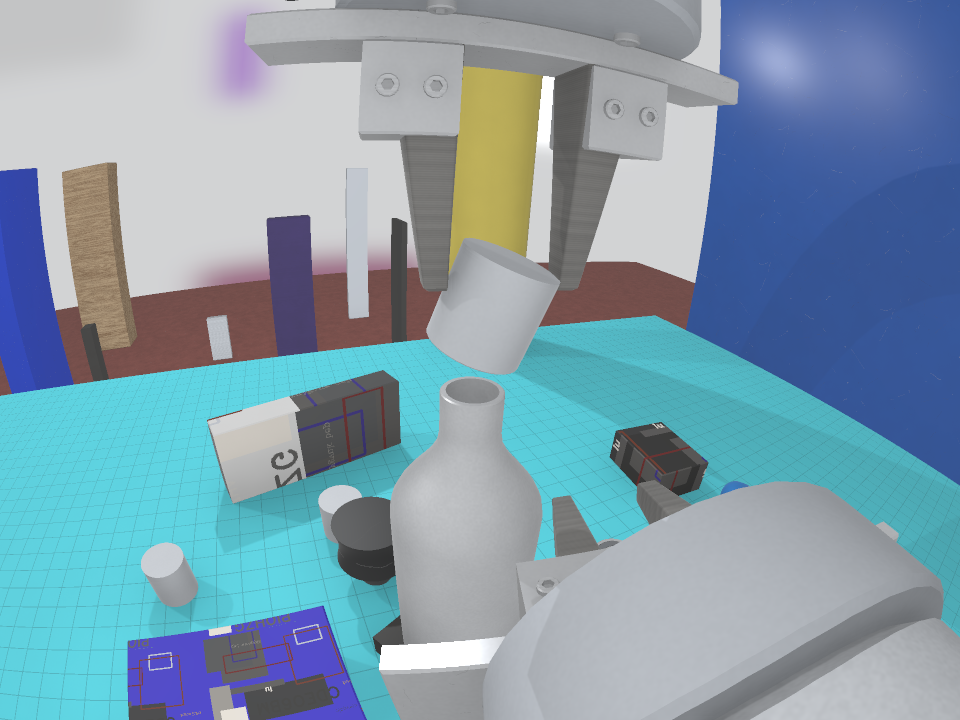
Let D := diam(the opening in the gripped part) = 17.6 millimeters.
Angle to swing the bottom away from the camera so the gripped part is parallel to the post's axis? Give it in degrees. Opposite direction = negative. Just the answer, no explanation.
-1
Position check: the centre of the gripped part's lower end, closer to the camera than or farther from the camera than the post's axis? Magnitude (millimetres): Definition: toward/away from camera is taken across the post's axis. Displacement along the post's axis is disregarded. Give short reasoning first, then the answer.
Bottom at (472, 347), post at (472, 390)
Gap along the axis ≈ 13.4 mm
Pushed straight on, it lands at (469, 400)
Its miss has a component of 10.7 px closer to the camera
Scale that way ≈ 2.01 px/mm
Offset = 10.7 / 2.01 = 5.3 mm
Answer: closer, 5.3 mm
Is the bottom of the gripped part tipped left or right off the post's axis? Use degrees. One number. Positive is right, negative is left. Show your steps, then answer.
Bottom at (472, 347)
20 mm back along its center line: (510, 265)
If it were straight, that would be at (477, 257)
The difference has a component of 33.2 px right
At about 4.88 px/mm, that's 33.2 / 4.88 = 6.8 mm
Its top leans asin(6.8 / 20) = 20° that way, so its bottom points left
Answer: -20
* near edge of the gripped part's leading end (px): (470, 368)
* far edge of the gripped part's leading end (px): (473, 329)
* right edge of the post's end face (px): (505, 392)
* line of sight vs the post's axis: 62°
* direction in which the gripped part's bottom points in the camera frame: [-0.39, 0.83, 0.39]
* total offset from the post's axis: 5.3 mm
